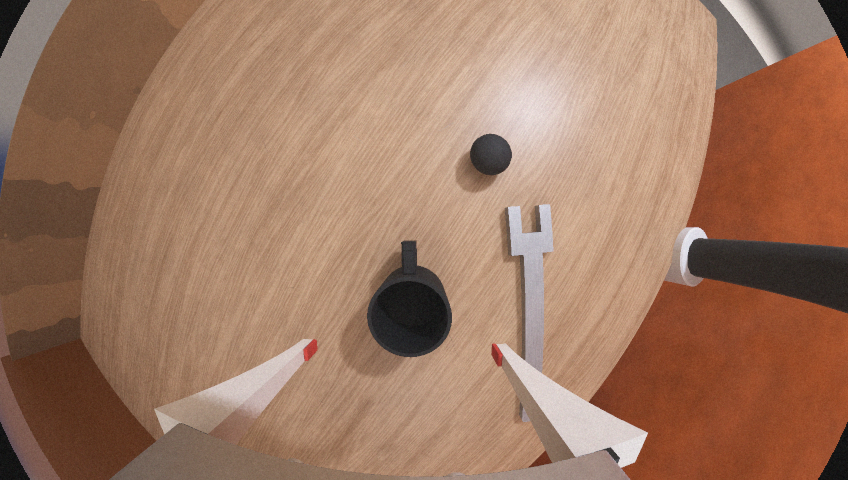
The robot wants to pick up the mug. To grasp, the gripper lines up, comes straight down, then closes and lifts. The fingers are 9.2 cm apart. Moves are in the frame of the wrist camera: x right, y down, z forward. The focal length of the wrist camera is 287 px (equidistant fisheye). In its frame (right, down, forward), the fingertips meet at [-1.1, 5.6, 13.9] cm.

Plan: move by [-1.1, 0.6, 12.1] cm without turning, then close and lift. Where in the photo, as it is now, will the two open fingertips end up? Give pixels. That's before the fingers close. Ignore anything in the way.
[351, 305] and [449, 307]

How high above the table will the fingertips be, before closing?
5.1 cm

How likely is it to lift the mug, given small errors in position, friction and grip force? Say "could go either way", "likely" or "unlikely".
could go either way

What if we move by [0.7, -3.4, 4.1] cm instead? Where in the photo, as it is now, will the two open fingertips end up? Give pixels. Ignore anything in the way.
[347, 274] and [489, 276]

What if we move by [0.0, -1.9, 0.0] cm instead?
[314, 311] and [493, 315]

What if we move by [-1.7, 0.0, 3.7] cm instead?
[312, 323] and [451, 329]

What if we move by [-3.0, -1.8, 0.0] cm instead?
[267, 308] and [434, 318]

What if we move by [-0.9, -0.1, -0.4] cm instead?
[299, 343] and [476, 351]

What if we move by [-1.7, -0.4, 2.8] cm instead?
[307, 321] and [453, 327]

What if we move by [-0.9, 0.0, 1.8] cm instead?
[314, 333] and [469, 338]

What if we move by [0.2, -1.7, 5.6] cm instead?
[345, 294] and [476, 296]
